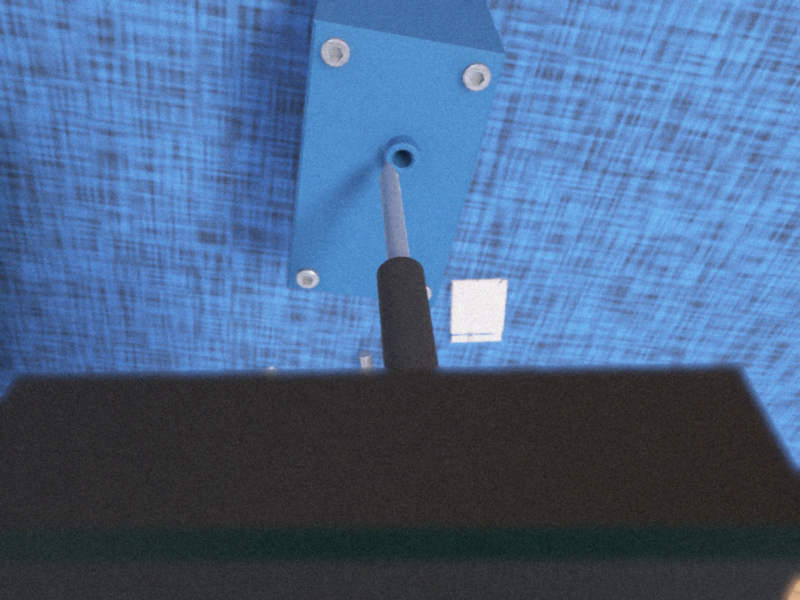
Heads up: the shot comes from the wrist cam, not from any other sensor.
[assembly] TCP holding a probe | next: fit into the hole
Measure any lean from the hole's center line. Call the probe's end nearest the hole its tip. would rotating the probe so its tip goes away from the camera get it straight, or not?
yes

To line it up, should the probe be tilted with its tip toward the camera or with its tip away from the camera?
Tilt it 4° with its tip away from the camera.

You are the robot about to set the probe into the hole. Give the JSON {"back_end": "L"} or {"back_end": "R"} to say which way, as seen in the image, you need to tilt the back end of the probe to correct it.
{"back_end": "L"}

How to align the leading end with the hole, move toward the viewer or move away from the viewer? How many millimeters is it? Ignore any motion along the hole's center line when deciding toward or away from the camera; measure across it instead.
0 mm

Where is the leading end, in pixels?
(387, 161)

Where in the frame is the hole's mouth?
(402, 160)

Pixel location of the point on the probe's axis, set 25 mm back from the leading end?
(394, 226)

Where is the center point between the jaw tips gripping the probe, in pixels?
(417, 502)

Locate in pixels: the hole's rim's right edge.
(412, 159)

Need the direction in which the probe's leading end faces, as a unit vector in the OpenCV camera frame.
[-0.08, -0.68, 0.73]

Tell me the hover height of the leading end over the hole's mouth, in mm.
2

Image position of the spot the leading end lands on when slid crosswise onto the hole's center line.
(402, 163)

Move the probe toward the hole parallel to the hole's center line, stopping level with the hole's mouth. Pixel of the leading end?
(387, 158)
